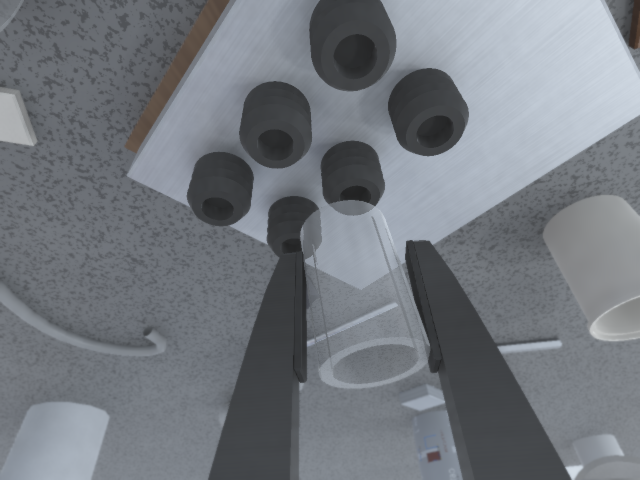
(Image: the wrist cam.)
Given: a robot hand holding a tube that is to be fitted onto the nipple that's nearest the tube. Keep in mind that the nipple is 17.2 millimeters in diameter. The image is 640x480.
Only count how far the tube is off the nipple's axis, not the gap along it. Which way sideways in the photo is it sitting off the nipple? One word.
left
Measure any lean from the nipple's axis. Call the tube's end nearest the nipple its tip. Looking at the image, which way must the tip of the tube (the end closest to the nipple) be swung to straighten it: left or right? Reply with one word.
right
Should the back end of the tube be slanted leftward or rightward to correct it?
It should be slanted leftward.
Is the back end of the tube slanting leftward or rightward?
It slants rightward.
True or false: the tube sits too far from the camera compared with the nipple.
True
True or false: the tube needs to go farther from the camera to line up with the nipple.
False
